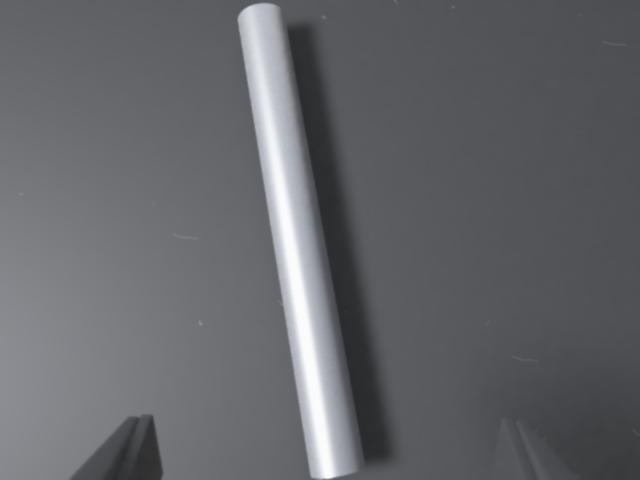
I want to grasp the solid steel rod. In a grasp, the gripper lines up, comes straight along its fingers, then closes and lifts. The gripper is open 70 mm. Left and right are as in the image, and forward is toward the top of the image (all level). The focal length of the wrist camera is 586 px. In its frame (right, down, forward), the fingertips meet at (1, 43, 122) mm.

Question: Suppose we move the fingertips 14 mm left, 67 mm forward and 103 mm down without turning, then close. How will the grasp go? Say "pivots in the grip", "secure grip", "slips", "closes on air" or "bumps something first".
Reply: slips

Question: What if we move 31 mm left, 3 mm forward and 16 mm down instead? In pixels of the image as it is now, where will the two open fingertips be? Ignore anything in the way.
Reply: (48, 421) and (344, 424)

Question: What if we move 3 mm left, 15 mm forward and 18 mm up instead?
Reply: (122, 370) and (503, 374)

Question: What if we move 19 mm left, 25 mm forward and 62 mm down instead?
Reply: (160, 337) and (377, 339)

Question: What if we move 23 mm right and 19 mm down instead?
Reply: (278, 433) and (571, 436)

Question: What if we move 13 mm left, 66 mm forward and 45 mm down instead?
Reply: (168, 200) and (396, 201)

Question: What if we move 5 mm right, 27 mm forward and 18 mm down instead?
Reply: (203, 319) and (486, 321)
